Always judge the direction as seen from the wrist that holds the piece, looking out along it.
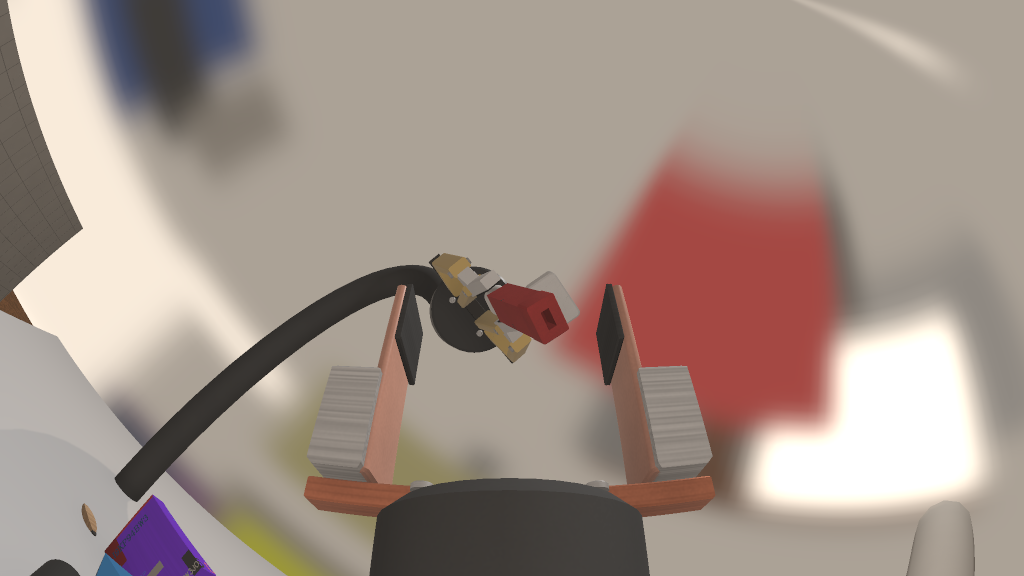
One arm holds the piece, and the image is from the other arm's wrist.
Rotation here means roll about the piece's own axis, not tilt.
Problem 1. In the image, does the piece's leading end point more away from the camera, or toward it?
toward
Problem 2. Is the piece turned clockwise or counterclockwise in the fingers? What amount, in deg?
counterclockwise, 10°
